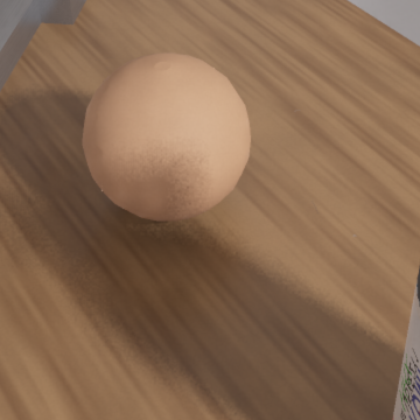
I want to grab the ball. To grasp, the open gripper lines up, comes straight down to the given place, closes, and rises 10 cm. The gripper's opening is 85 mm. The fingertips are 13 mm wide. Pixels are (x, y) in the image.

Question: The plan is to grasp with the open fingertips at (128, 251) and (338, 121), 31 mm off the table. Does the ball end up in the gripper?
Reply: No.
